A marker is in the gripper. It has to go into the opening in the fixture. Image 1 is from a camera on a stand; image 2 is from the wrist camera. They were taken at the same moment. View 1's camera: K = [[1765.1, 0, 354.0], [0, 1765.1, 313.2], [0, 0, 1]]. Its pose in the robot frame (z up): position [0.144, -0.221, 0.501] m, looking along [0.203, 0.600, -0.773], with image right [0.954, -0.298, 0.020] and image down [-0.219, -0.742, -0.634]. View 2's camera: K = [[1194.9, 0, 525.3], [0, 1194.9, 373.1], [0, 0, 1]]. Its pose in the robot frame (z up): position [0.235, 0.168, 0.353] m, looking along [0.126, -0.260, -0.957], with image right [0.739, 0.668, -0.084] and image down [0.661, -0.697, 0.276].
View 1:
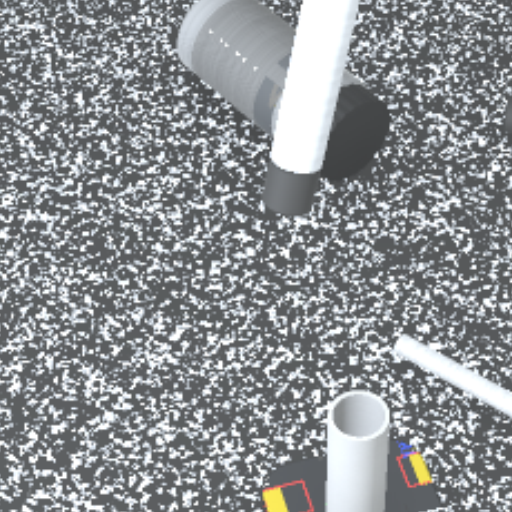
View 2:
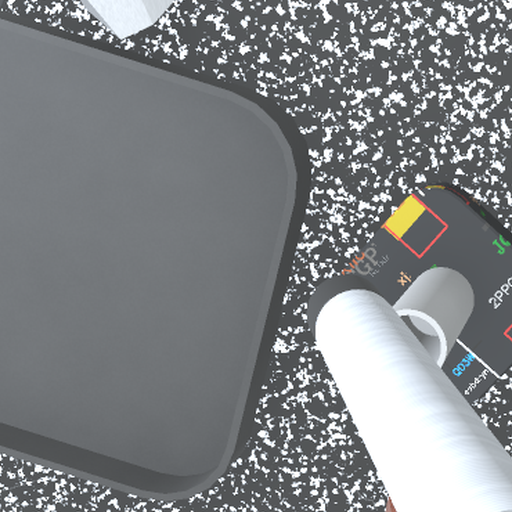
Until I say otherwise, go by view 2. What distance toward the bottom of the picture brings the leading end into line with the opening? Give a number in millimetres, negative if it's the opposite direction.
27
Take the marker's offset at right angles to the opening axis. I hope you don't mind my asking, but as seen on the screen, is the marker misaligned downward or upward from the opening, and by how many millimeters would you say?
Upward, 27 mm
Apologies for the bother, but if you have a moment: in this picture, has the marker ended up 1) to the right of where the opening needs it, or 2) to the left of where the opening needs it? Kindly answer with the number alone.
1
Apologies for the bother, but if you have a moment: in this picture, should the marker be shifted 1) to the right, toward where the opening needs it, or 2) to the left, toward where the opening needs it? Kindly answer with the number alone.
2
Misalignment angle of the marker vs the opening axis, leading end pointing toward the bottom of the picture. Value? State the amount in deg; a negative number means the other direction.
-1
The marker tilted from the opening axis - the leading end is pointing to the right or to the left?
Left
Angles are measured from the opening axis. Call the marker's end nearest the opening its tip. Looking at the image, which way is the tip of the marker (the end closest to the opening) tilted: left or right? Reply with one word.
left
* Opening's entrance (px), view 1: [358, 415]
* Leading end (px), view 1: [286, 204]
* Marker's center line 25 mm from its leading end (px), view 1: [304, 124]
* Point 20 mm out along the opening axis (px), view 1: [360, 375]
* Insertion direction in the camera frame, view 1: [-0.02, 0.63, 0.77]
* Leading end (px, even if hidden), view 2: [345, 311]
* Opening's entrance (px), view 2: [409, 346]
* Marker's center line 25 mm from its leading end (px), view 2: [367, 346]
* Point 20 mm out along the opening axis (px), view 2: [393, 368]
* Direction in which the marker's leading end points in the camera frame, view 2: [-0.28, -0.27, 0.92]
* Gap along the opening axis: 76 mm
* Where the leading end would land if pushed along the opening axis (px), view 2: [417, 240]
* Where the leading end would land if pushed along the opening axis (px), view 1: [288, 372]
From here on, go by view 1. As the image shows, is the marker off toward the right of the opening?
No
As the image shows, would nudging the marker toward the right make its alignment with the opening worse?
No
